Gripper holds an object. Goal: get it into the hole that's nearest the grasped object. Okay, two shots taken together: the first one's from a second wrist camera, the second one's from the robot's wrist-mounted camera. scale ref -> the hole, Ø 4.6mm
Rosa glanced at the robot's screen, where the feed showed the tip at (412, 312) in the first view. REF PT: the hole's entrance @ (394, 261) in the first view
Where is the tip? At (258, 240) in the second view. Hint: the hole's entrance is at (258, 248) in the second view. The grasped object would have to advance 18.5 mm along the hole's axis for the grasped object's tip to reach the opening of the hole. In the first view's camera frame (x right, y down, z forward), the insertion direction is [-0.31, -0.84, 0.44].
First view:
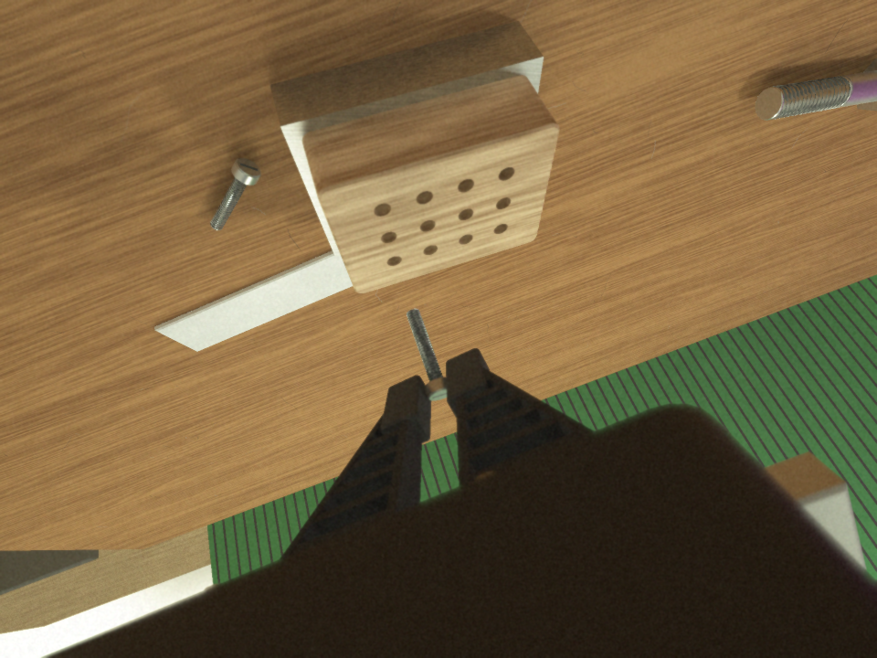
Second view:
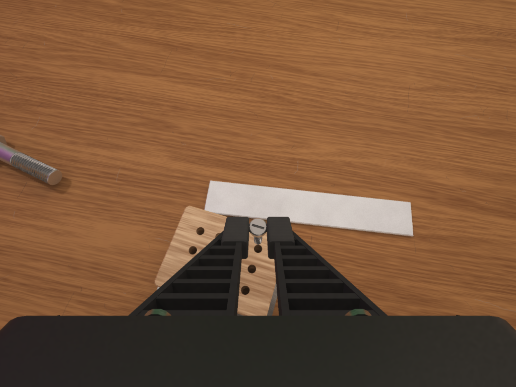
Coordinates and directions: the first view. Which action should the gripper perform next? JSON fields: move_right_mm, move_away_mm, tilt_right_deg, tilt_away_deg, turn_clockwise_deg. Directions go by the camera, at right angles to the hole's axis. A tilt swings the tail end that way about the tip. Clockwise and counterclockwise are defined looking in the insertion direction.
{"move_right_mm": -0.1, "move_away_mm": -0.3, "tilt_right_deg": 0, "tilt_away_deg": 0, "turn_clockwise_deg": 0}
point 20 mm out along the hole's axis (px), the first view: (413, 316)
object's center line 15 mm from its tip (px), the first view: (428, 358)
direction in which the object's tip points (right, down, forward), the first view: [-0.32, -0.84, 0.44]
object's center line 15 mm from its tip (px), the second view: (258, 233)
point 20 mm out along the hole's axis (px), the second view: (258, 240)
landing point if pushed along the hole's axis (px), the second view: (258, 248)
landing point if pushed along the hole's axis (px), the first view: (394, 261)
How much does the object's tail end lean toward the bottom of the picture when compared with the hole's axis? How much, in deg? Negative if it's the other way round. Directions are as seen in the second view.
0
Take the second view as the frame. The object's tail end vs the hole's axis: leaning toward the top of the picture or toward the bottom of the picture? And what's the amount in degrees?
0°
